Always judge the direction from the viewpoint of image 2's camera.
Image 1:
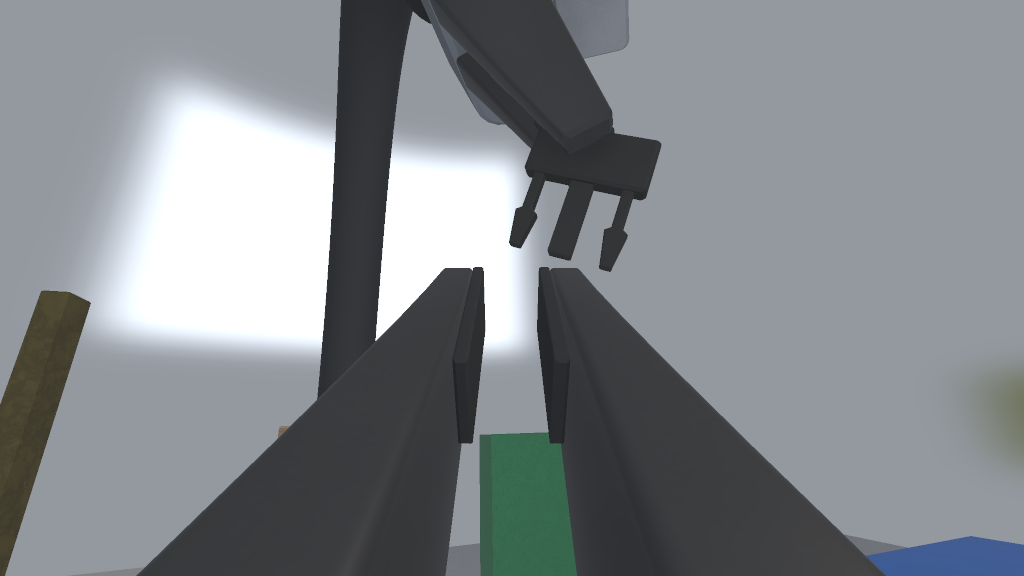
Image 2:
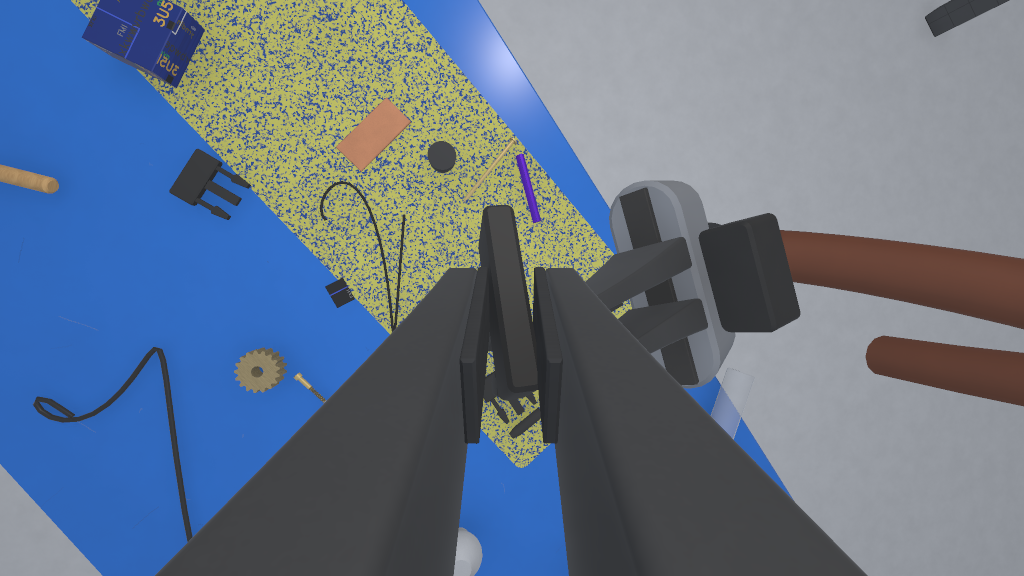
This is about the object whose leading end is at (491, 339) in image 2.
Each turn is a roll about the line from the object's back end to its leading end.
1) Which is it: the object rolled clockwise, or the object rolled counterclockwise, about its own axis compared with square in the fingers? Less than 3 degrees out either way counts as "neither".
counterclockwise
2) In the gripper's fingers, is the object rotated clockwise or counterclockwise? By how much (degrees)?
counterclockwise, 9 degrees
